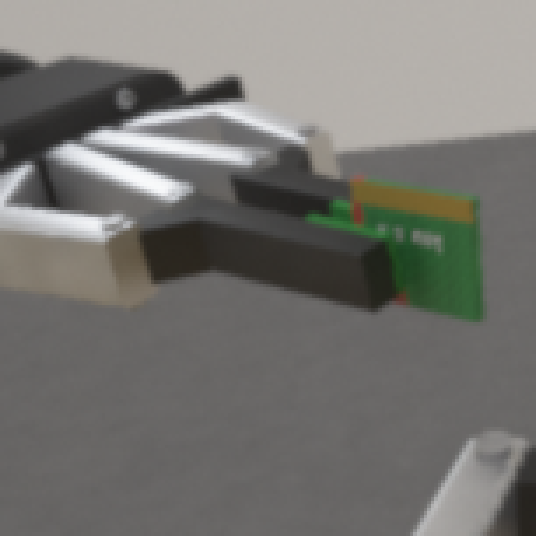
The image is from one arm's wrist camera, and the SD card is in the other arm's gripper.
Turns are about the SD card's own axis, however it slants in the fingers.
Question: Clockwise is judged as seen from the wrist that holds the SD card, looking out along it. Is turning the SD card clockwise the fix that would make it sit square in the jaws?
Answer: yes

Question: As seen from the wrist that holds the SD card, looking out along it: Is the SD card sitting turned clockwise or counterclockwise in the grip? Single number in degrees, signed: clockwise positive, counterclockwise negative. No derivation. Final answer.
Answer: -11

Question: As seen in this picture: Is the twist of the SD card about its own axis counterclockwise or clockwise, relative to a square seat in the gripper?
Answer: clockwise

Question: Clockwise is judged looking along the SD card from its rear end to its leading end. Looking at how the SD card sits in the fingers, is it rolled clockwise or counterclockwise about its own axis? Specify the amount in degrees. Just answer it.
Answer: 11° counterclockwise
